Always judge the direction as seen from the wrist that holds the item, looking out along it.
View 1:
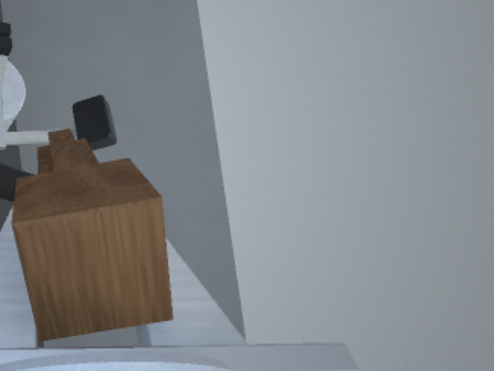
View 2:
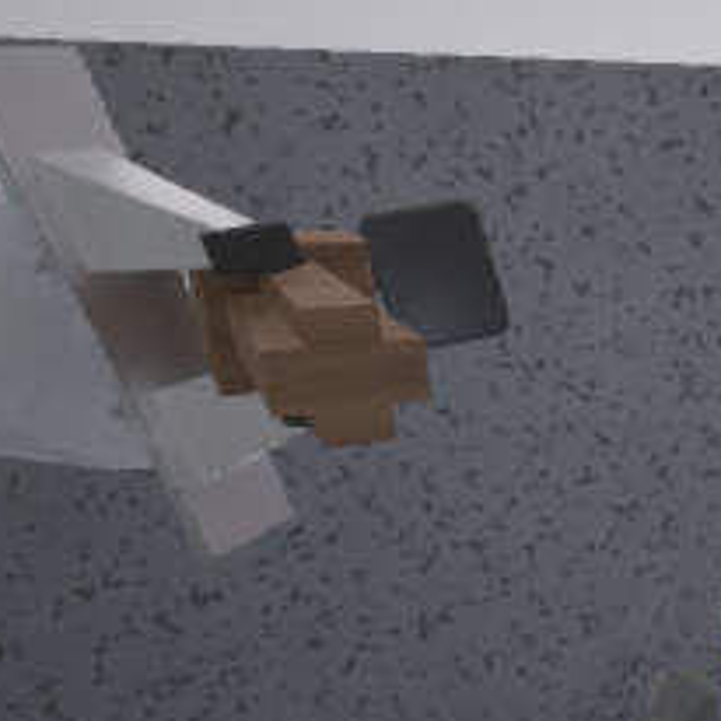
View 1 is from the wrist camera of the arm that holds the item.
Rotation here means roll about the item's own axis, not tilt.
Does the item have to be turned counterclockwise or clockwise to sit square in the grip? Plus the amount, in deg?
10° clockwise
